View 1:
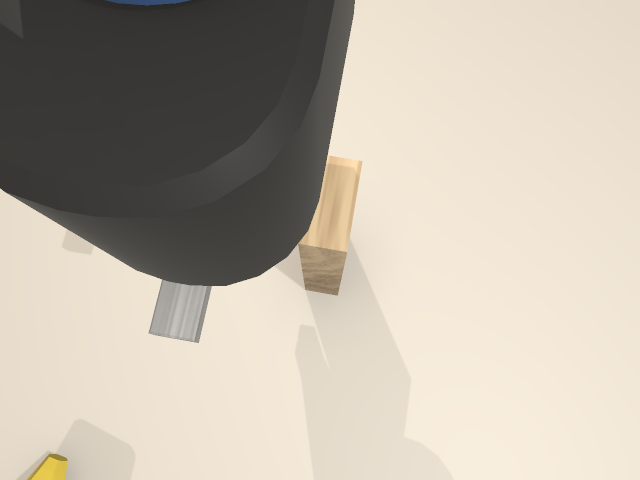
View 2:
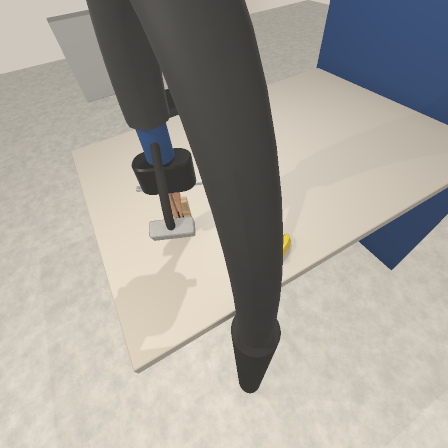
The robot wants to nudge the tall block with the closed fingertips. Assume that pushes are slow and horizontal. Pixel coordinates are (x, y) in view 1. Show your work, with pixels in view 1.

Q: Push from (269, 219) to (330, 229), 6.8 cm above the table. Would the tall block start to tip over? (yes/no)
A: Center of mass: (328, 237)
The push is 6.8 cm up, and the edge of the base is 0.9 cm past the center of mass.
Tipping takes table friction over about 0.1, and most tables have more.
Answer: yes
